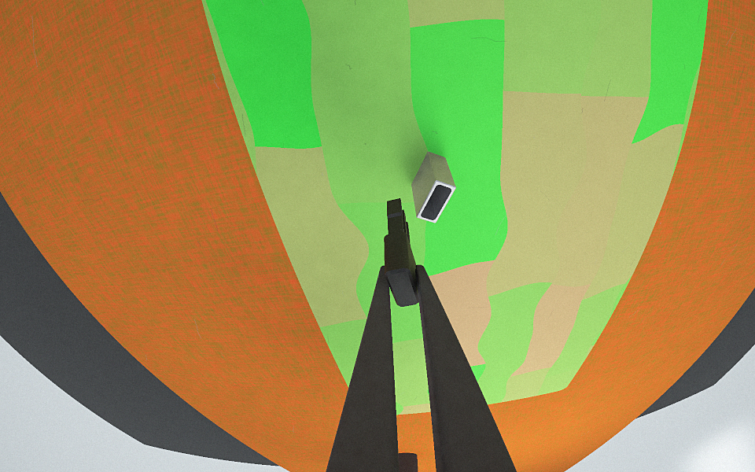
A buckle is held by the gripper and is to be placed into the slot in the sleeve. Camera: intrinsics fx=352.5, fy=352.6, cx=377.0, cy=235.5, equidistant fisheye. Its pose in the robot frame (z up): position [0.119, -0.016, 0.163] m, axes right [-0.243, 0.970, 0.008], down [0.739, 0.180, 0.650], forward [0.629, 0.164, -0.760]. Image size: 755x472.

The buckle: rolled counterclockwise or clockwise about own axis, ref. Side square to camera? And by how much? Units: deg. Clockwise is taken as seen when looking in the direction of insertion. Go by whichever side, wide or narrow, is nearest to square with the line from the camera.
counterclockwise, 11 deg
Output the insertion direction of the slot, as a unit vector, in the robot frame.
[0.00, 0.00, -1.00]
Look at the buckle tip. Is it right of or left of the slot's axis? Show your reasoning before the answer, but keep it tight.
Leading end at (397, 213), slot at (435, 203)
Gap along the axis ≈ 1.2 mm
Pushed straight in, it lands at (397, 211)
Its miss has a component of 39.1 px left
Scale that way ≈ 2.12 px/mm
Offset = 39.1 / 2.12 = 18.4 mm
=> left
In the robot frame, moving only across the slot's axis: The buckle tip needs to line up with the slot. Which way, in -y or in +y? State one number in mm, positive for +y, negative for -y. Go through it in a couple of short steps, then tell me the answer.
Move right ≈ 18.5 mm, along [-0.43, 0.90, 0.00]
Move away from the camera ≈ -1.4 mm, along [0.90, 0.43, 0.00]
y: 18.5 × 0.9 + -1.4 × 0.43 = 16.0 mm
=> 16.0
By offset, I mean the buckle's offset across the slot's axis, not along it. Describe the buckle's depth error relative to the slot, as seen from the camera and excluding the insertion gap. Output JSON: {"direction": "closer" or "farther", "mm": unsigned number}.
{"direction": "farther", "mm": 1.4}
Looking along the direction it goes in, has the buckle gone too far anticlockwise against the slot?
Yes
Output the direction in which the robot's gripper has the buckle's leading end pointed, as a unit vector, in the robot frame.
[-0.03, 0.00, -1.00]
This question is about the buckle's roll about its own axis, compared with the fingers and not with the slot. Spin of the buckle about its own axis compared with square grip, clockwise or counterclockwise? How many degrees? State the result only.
counterclockwise, 16 deg
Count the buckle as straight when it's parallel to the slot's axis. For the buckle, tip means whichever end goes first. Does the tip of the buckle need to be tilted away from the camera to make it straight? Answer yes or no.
yes
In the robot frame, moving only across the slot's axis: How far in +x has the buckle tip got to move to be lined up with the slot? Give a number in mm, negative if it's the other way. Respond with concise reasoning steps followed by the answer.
Move right ≈ 18.5 mm, along [-0.43, 0.90, 0.00]
Move away from the camera ≈ -1.4 mm, along [0.90, 0.43, 0.00]
x: 18.5 × -0.43 + -1.4 × 0.9 = -9.2 mm
=> -9.2
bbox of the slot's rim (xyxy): [419, 183, 452, 221]
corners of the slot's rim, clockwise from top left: (437, 183), (452, 188), (434, 221), (419, 216)
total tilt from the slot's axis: 2 deg
